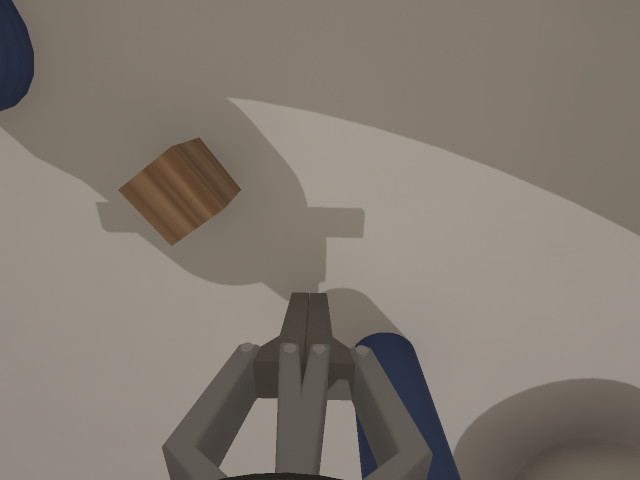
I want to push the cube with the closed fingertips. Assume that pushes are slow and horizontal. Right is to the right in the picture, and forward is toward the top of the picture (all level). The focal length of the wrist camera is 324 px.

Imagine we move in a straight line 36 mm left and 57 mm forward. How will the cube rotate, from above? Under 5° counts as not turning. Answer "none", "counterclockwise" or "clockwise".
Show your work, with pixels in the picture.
The push goes from (309, 308) to (218, 191).
In the picture, it goes mostly up.
The center of mass is at (185, 189).
The push's line passes right of the center of mass.
Pushing up, right of the center of mass, turns it counterclockwise.
Answer: counterclockwise
